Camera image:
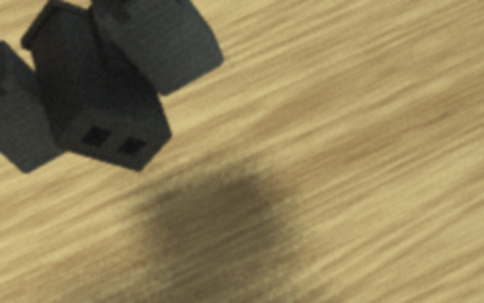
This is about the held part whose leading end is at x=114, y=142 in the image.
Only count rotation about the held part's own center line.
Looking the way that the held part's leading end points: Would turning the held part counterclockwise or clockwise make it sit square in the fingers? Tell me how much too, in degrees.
counterclockwise, 26°

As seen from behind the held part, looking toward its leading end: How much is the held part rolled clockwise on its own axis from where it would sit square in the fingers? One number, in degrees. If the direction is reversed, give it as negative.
+26

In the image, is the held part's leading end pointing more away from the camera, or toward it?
toward
